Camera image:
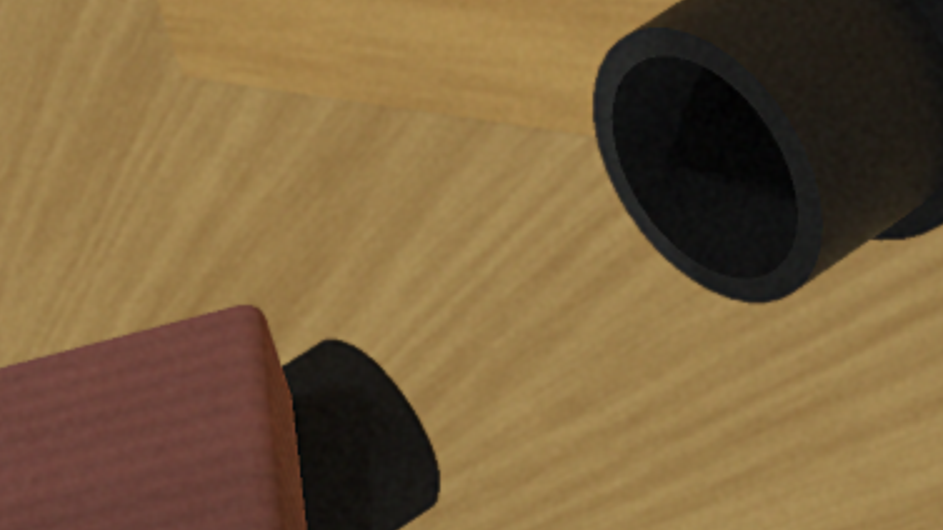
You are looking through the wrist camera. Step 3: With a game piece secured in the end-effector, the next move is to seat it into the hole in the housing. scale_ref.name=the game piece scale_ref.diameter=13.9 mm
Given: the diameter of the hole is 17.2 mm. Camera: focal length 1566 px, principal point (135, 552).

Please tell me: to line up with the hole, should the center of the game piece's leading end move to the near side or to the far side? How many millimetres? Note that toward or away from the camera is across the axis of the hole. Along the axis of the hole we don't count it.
near side, 5 mm

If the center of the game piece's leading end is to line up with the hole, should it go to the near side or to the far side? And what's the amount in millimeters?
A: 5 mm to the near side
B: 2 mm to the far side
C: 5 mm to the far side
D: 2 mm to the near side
A

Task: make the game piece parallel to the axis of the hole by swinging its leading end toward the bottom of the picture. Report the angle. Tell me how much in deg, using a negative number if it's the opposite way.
-0.8

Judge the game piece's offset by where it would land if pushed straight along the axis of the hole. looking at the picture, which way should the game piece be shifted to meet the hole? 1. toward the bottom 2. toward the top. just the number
2
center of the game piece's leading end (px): (381, 421)
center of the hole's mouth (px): (700, 170)
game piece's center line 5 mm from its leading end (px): (323, 458)
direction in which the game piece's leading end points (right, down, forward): [0.83, -0.54, 0.17]
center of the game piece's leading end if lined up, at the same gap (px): (386, 379)
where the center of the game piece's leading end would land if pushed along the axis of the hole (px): (681, 219)
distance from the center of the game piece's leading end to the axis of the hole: 6 mm
